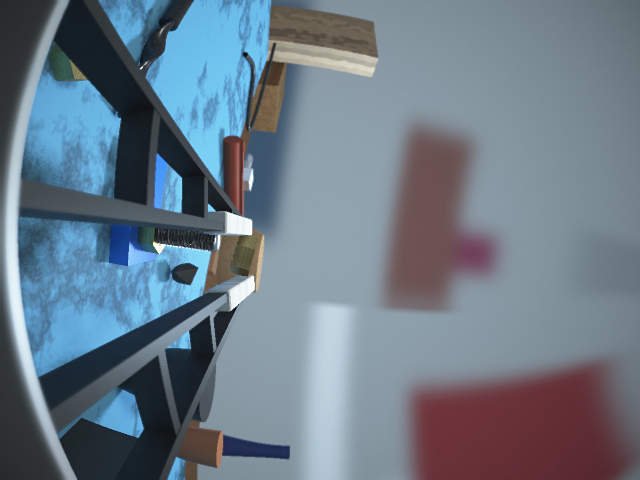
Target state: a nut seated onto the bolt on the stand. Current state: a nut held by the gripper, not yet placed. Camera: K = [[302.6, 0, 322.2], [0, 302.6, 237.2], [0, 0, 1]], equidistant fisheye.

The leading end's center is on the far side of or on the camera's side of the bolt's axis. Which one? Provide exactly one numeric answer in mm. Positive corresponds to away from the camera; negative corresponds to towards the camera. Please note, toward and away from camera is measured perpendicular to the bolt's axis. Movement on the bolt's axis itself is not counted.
+3

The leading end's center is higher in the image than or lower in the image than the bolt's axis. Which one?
lower

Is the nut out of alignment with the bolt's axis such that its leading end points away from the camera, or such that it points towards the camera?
towards

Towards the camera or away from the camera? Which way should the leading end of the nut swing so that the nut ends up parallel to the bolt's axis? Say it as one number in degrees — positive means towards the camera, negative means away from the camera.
-5.5

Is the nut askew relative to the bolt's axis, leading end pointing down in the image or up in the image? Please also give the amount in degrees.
up, 9.2°

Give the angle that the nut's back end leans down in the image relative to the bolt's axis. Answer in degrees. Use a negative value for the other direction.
+9.2
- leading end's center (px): (235, 252)
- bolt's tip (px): (217, 241)
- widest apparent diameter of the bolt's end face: 22 px
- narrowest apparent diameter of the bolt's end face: 5 px
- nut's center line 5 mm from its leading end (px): (245, 255)
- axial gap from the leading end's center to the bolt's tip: 8 mm
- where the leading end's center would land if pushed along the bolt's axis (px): (217, 250)
